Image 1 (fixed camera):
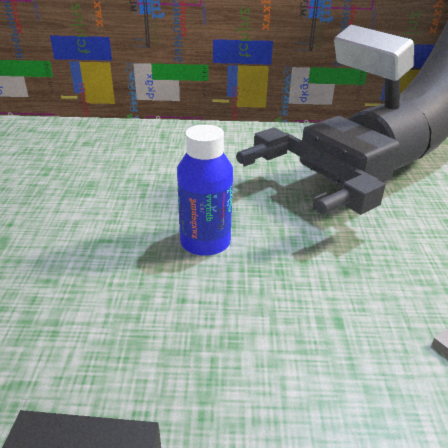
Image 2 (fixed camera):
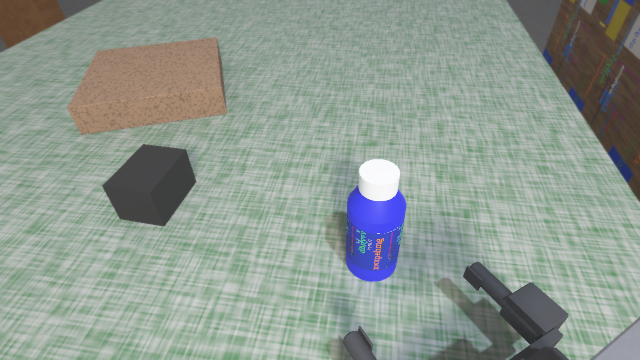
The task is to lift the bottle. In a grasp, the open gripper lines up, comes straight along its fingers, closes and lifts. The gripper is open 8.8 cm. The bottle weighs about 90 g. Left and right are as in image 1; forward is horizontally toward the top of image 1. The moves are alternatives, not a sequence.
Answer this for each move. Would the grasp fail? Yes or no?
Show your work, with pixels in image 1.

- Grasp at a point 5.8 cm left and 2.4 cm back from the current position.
Open fingertips: (179, 173) and (241, 219)
Their height above the table: 4.2 cm
Way in: clear.
The fingers overlap it by 1.7 cm from their tips.
Width at the pads: 4.2 cm
Once gripped, the pads press on it about 15° from head-on.
Weight: about 90 g
Center of mass: (205, 196)
The pads can hold that.
Answer: No

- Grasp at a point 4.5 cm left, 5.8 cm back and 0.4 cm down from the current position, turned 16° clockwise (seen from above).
Open fingertips: (204, 194) and (246, 257)
Their height above the table: 3.9 cm
Way in: a finger hits the bottle at (219, 196).
Answer: Yes

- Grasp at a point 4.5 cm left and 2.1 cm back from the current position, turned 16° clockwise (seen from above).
Open fingertips: (206, 169) and (245, 222)
Their height above the table: 4.2 cm
Way in: clear.
The fingers overlap it by 0.4 cm from their tips.
They only catch its edge, so the first finger pushes it aside.
Answer: Yes
